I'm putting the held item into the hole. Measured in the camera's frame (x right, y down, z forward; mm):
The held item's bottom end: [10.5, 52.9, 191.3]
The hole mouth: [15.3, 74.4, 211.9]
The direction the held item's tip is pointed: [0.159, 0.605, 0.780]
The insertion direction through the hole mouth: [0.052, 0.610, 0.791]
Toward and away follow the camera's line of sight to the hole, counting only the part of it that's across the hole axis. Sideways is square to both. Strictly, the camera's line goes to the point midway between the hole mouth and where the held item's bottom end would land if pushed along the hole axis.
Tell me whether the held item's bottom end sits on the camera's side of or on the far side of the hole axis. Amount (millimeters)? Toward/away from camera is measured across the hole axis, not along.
4.4 mm to the far side

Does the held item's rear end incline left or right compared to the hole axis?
Left

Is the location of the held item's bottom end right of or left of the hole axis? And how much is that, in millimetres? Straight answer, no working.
3.4 mm left
